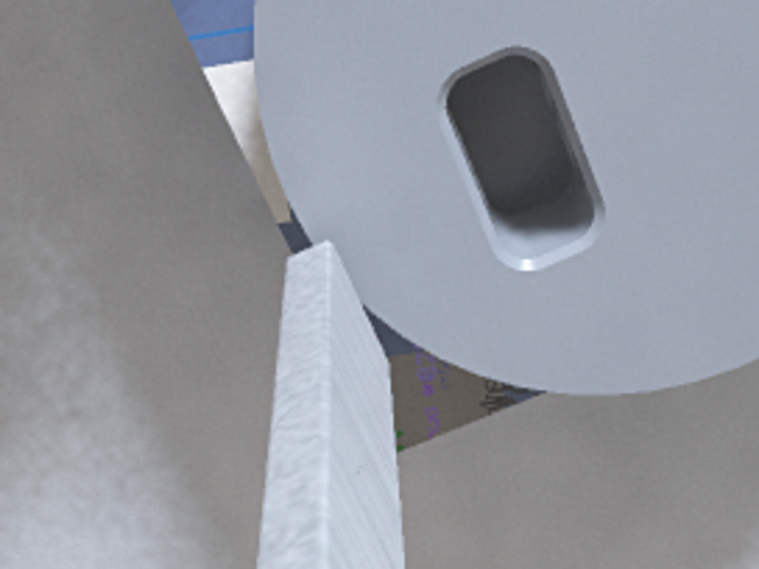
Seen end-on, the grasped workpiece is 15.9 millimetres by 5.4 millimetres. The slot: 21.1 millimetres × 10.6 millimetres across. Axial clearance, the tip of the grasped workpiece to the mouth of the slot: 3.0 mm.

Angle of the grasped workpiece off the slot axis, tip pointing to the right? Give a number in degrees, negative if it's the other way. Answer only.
0
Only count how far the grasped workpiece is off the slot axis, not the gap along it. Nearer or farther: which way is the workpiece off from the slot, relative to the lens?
Farther
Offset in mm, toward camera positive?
-11.5 mm
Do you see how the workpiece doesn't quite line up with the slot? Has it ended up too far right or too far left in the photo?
It's ended up too far left.
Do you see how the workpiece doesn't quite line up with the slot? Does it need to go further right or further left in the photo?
It needs to go further right.
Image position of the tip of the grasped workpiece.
[338, 314]
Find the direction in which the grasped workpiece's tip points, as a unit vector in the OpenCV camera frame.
[0.00, -0.47, 0.88]
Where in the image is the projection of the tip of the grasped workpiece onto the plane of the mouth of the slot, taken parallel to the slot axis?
[338, 305]
